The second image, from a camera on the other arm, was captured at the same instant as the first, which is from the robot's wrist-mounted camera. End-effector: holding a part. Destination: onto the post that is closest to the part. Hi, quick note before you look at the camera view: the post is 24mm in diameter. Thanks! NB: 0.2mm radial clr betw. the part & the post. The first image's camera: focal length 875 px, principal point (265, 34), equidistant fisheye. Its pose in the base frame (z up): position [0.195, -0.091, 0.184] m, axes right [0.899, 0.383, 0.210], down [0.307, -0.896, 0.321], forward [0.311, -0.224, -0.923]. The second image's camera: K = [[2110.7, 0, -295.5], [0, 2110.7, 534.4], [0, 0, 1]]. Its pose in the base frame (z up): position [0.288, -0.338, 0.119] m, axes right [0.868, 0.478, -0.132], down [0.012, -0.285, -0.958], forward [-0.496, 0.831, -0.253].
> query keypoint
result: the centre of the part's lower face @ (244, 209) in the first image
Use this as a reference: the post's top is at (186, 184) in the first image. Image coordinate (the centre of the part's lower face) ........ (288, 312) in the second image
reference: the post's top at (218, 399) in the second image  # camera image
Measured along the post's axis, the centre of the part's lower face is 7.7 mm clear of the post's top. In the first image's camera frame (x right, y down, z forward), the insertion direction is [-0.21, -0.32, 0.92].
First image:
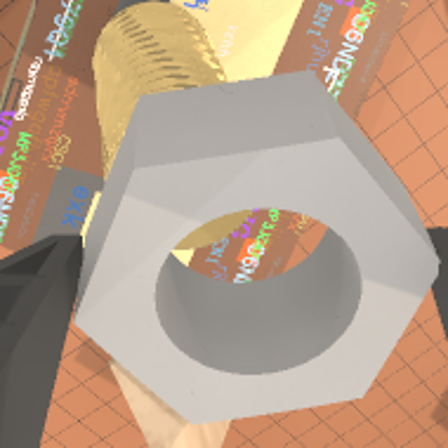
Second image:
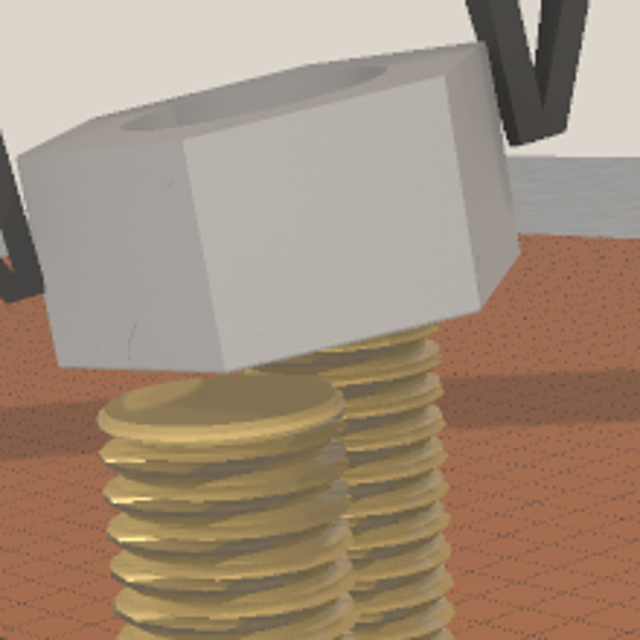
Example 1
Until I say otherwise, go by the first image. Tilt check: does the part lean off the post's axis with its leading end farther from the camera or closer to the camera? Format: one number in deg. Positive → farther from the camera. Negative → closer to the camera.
1.6
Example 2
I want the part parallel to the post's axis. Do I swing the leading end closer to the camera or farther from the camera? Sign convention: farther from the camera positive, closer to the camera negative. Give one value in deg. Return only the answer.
-1.6
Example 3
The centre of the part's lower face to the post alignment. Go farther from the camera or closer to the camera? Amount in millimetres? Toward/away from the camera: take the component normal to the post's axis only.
Closer, 2 mm
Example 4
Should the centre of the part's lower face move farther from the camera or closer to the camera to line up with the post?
Closer
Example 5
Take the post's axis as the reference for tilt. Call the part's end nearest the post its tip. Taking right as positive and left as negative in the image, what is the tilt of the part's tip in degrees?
6.0°
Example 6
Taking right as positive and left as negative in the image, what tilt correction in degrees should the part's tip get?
-6.0°
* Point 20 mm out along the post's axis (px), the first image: (208, 261)
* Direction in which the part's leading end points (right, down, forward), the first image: [-0.10, -0.33, 0.94]
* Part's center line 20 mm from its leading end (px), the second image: (251, 103)
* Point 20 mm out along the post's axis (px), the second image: (203, 190)
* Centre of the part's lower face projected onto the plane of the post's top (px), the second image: (293, 392)
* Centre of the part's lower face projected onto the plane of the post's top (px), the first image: (234, 183)
